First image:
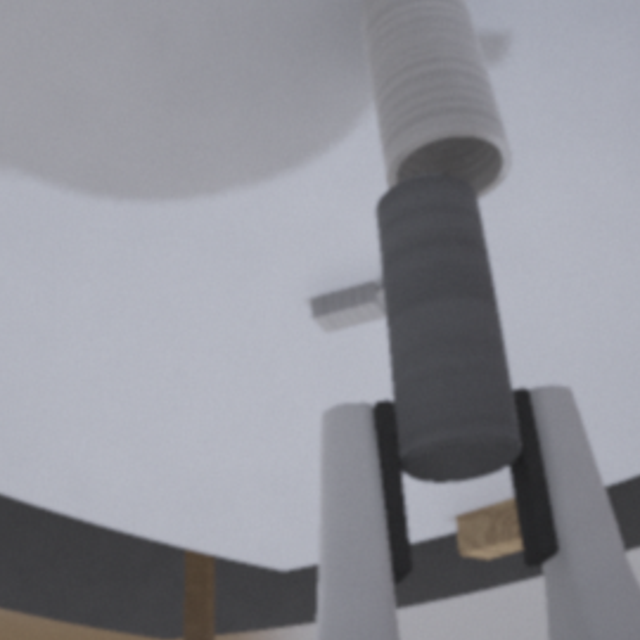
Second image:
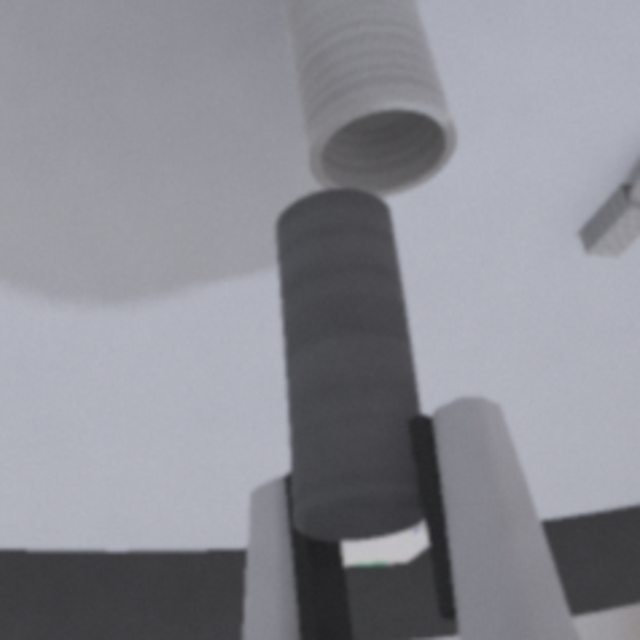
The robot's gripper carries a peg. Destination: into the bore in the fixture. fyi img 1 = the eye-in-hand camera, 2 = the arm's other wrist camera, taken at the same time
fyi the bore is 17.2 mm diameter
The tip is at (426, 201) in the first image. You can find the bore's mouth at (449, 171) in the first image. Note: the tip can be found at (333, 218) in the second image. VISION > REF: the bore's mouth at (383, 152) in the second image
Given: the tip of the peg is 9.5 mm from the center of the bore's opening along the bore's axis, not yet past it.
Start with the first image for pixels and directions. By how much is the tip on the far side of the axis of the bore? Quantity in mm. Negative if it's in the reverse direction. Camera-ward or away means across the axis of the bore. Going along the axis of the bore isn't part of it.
-6.9
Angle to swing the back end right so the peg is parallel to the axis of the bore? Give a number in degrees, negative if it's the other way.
1
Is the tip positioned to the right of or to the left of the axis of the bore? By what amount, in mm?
4.4 mm left
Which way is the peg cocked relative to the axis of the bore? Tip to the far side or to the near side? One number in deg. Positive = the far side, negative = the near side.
2
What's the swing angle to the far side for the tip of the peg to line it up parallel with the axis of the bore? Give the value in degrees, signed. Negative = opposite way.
-2
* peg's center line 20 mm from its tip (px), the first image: (443, 323)
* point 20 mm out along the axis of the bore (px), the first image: (472, 281)
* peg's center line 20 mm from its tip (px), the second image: (349, 361)
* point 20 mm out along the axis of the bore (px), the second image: (411, 281)
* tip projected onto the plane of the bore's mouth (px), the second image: (322, 159)
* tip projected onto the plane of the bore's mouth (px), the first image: (416, 150)
